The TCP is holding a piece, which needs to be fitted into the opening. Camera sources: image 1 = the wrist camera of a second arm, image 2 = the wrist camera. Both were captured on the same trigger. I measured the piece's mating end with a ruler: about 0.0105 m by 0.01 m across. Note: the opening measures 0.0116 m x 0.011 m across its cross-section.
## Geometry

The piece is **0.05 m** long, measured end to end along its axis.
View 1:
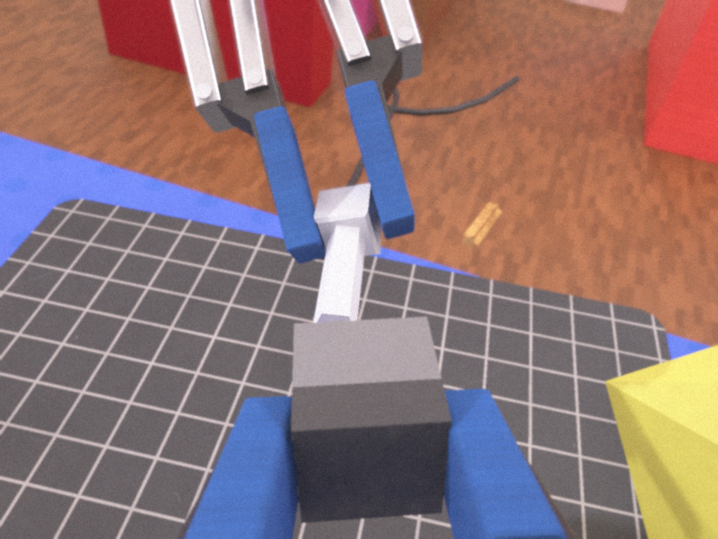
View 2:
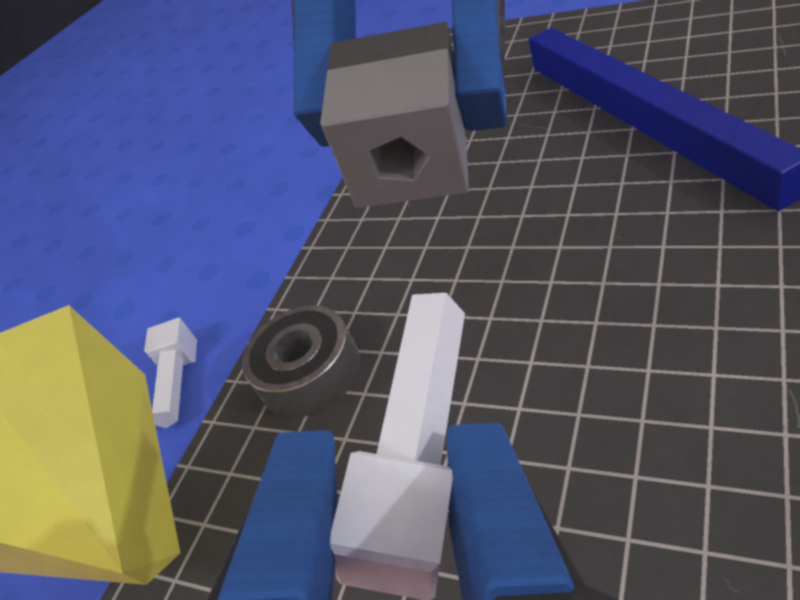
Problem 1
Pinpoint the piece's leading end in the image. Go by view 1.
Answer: (334, 327)

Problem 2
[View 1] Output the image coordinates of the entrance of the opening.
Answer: (361, 365)

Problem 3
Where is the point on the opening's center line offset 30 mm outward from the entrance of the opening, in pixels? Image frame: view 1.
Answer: (352, 274)

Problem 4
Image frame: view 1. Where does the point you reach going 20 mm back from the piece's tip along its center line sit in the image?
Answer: (342, 272)

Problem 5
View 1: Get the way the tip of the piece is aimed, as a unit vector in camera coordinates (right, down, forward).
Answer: [-0.07, 0.65, -0.75]

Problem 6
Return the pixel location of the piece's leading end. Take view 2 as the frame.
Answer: (435, 309)

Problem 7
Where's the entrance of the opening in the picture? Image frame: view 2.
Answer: (398, 161)

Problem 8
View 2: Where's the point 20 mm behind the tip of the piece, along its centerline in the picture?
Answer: (417, 400)

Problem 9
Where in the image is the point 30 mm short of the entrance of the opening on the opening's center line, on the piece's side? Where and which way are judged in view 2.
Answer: (393, 284)

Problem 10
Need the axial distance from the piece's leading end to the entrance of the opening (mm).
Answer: 27.0 mm

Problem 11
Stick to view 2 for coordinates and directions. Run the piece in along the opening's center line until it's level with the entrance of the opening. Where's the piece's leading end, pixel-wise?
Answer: (434, 202)

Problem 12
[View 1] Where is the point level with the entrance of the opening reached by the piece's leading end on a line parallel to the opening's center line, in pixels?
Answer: (338, 413)

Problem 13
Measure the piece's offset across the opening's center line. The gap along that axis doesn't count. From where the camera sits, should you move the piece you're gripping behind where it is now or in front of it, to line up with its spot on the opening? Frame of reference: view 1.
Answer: In front

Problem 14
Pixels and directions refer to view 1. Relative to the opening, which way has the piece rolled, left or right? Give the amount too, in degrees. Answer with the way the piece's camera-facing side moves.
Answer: left, 13.0°

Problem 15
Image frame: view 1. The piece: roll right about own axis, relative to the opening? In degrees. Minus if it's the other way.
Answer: -13.0

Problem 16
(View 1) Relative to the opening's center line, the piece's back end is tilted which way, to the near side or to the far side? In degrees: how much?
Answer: near side, 5.4°

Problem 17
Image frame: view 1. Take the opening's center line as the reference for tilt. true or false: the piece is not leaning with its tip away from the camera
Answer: false

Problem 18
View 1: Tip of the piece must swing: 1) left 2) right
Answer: 2

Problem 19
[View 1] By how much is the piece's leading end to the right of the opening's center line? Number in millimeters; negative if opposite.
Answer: -5.2
